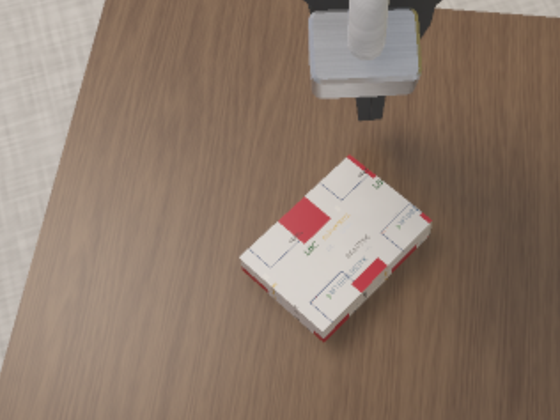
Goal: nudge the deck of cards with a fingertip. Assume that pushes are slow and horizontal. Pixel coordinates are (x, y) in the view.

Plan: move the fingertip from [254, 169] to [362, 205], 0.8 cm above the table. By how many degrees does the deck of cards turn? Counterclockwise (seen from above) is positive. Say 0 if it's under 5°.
-34
